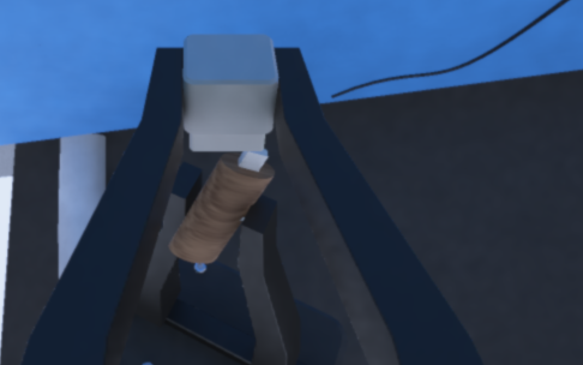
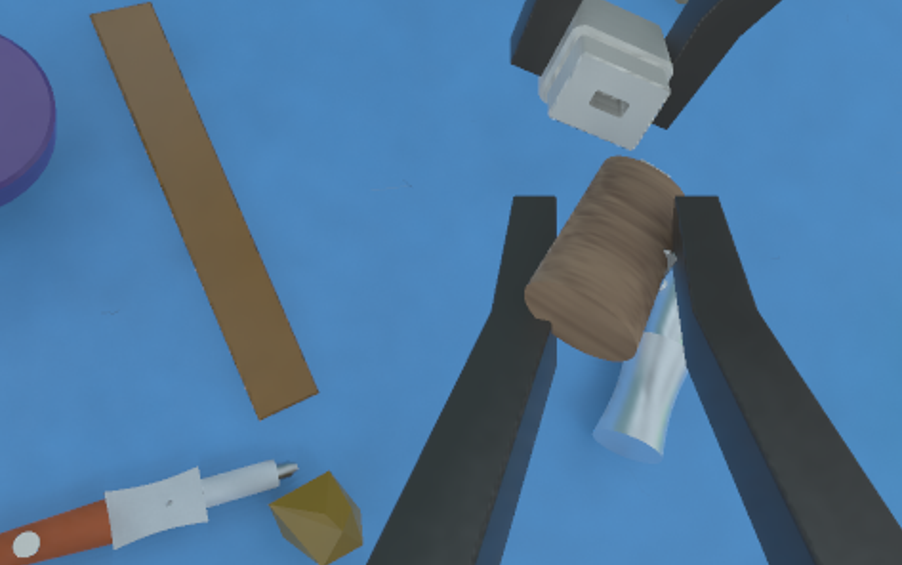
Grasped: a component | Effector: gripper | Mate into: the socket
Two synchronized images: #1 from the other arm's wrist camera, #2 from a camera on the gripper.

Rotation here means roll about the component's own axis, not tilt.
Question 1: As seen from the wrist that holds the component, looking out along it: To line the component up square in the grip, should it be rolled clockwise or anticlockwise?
anticlockwise
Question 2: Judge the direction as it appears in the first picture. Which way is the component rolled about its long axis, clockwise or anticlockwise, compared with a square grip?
anticlockwise
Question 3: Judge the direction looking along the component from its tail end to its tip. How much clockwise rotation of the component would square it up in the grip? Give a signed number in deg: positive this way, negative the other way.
-28
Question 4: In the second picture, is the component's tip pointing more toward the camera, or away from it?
away
